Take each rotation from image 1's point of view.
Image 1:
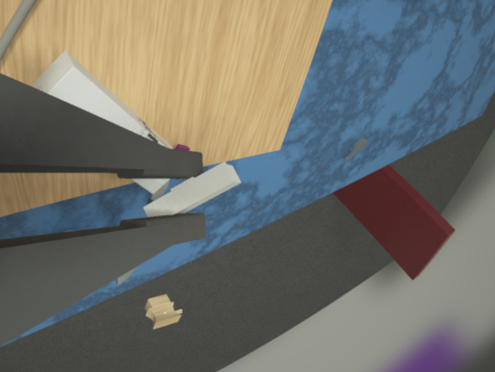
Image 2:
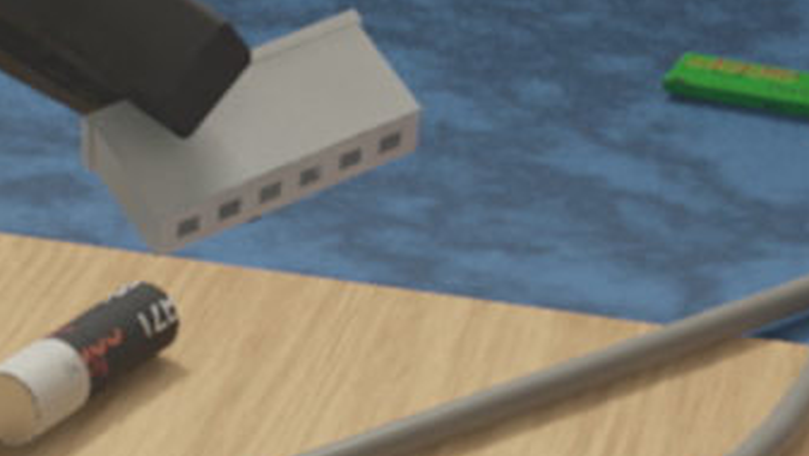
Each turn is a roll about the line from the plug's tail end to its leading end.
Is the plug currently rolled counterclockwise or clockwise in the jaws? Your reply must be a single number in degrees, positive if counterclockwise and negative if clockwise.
+25

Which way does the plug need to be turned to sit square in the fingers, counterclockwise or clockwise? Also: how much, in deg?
25° clockwise
